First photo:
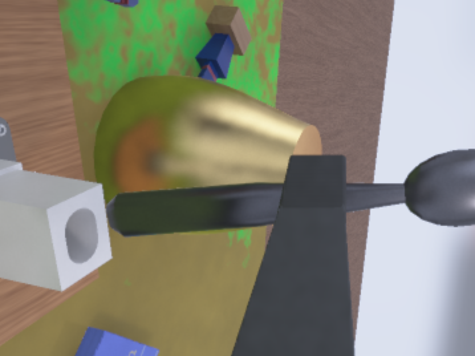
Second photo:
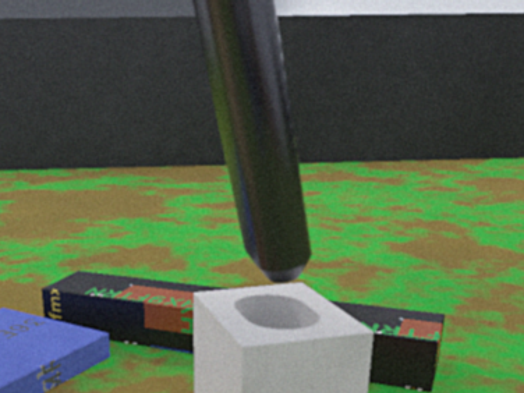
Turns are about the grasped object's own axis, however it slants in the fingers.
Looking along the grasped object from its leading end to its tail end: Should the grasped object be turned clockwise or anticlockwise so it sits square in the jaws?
Clockwise
